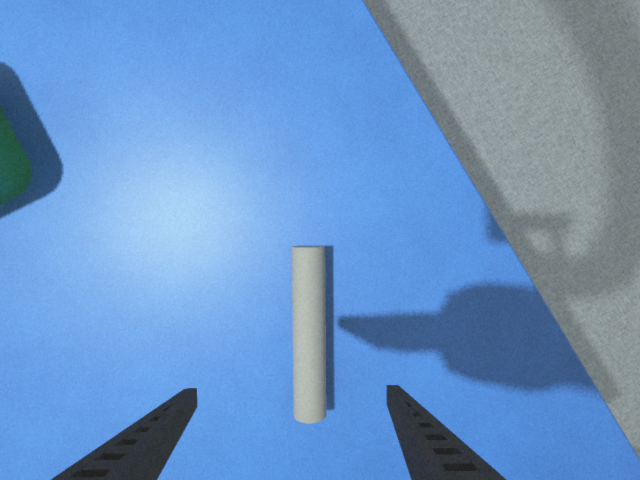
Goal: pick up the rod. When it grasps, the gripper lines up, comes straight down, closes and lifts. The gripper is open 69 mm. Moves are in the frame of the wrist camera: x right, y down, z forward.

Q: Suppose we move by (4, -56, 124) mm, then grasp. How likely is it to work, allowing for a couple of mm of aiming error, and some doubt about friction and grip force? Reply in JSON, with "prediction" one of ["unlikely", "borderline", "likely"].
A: {"prediction": "borderline"}
